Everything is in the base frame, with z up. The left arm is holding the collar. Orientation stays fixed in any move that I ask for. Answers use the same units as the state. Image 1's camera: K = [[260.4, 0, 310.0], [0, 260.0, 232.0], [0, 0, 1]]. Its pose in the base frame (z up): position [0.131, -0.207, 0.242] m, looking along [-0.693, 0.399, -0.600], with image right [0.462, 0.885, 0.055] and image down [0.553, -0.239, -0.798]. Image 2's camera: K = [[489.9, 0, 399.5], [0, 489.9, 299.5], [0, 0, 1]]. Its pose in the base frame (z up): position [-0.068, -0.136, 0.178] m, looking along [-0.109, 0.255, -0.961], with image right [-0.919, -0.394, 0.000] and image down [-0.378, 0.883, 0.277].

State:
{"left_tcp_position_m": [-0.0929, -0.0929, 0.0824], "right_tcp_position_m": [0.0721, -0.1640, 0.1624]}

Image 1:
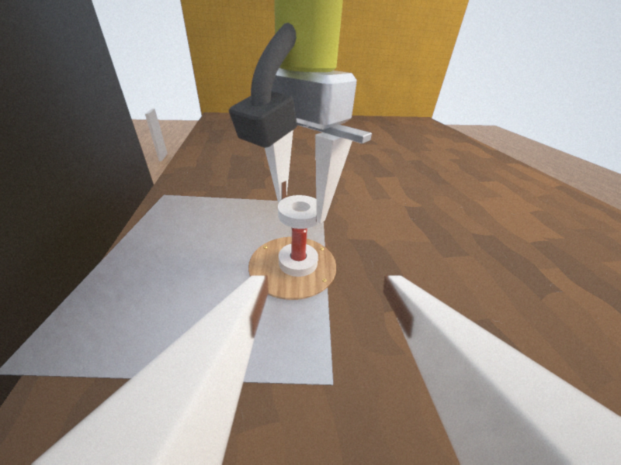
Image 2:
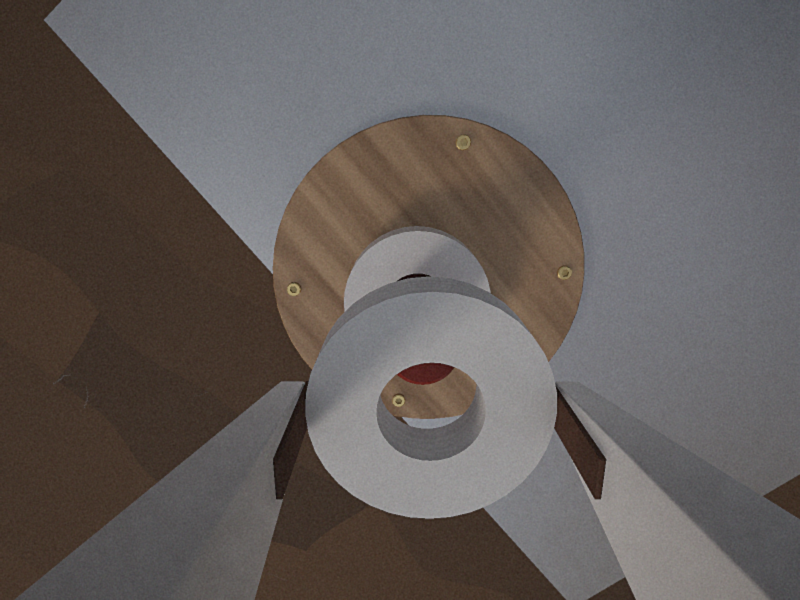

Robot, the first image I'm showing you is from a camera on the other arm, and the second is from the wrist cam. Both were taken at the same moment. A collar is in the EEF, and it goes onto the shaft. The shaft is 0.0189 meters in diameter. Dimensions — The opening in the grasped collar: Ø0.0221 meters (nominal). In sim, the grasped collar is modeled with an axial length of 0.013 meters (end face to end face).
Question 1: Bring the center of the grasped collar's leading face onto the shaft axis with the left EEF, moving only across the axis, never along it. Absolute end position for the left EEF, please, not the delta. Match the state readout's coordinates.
[-0.0923, -0.0937, 0.0824]
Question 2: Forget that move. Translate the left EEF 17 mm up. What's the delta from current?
[0.0000, 0.0000, 0.0170]
